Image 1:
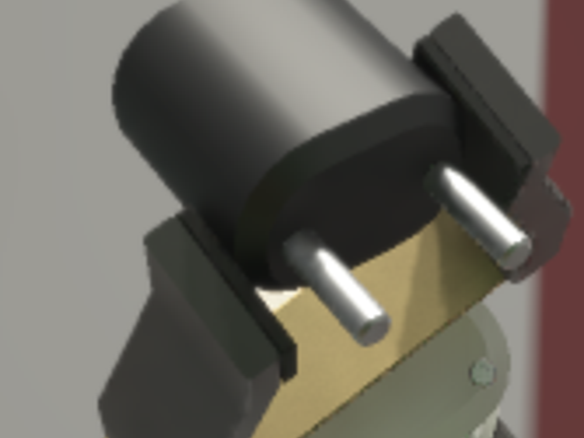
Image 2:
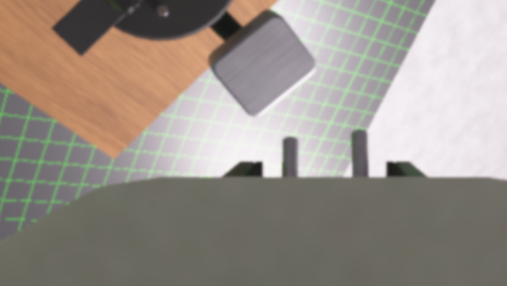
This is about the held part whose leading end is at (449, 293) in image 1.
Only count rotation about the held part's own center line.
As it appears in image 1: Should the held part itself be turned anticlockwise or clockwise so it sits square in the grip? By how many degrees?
Anticlockwise, 17°
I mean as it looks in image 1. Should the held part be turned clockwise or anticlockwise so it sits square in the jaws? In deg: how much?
Anticlockwise, 17°
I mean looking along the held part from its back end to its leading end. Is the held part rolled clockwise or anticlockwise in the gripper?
Anticlockwise
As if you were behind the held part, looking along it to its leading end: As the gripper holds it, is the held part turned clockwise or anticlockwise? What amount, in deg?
Anticlockwise, 17°
